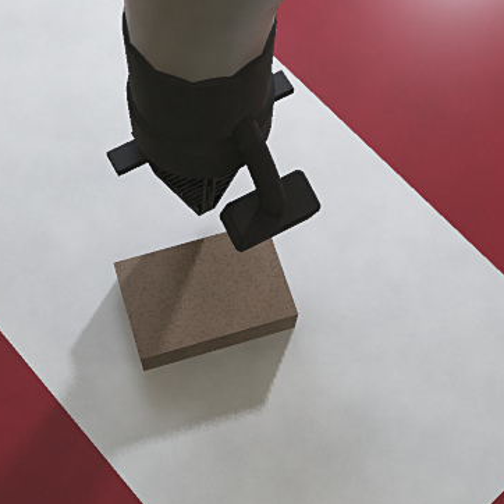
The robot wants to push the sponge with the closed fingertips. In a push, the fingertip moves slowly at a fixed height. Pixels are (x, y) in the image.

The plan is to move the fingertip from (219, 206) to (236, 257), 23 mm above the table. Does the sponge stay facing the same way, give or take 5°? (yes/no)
no
